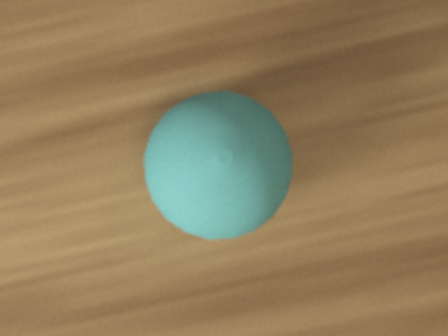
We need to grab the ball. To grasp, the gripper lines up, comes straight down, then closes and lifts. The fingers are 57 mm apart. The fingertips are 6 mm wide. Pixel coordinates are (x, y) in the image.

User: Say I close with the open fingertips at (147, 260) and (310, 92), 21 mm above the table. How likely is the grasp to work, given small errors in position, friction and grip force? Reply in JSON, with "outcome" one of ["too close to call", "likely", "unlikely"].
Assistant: {"outcome": "likely"}
